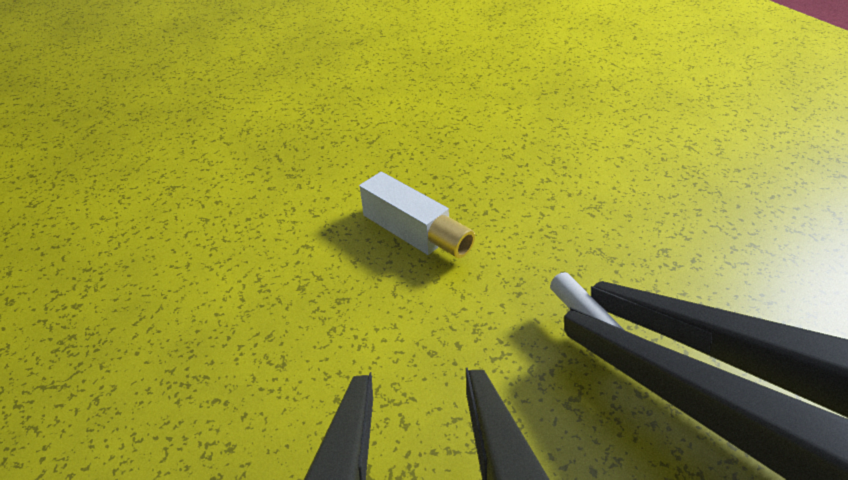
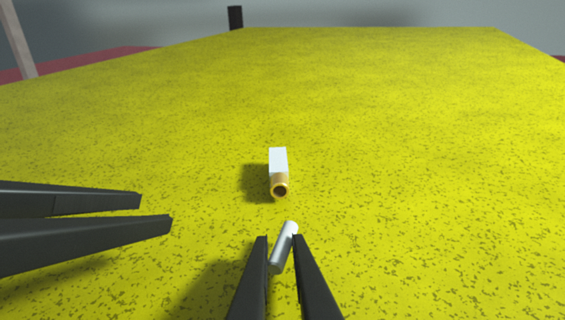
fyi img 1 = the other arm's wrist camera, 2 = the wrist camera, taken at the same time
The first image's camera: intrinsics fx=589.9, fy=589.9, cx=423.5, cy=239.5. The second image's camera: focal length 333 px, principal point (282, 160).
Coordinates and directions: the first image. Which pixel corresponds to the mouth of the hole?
(465, 244)
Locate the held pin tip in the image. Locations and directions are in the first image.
(557, 280)
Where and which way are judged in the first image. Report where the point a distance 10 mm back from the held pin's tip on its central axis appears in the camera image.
(575, 298)
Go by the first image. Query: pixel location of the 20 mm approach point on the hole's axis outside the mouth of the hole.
(505, 267)
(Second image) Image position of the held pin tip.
(291, 225)
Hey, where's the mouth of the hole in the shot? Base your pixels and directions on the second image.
(279, 191)
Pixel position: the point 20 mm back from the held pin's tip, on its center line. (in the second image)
(281, 251)
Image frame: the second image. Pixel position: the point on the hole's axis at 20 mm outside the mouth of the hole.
(280, 209)
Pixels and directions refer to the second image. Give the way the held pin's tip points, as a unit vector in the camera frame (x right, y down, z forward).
[0.27, -0.47, 0.84]
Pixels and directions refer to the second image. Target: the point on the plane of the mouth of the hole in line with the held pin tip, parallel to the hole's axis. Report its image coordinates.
(287, 187)
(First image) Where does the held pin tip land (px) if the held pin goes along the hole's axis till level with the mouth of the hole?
(473, 233)
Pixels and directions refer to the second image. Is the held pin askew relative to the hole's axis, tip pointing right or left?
Right
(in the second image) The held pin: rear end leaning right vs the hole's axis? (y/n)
No
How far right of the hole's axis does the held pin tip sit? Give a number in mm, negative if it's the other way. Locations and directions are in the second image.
5
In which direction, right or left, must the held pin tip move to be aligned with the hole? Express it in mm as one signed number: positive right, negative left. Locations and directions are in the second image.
-5
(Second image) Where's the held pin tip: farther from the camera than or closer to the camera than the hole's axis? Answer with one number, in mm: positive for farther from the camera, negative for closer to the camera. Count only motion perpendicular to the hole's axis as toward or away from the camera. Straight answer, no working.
-3
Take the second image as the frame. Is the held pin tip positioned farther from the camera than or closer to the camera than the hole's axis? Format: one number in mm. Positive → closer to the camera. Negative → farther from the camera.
3
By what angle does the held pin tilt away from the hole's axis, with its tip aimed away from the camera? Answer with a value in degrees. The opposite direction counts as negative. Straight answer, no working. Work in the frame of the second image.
-1
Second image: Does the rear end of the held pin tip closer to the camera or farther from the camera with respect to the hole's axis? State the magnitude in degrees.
1 deg farther
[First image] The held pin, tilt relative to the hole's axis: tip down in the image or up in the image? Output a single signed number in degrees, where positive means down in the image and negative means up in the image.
-15
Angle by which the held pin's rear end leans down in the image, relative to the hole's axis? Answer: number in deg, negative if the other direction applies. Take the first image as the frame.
15
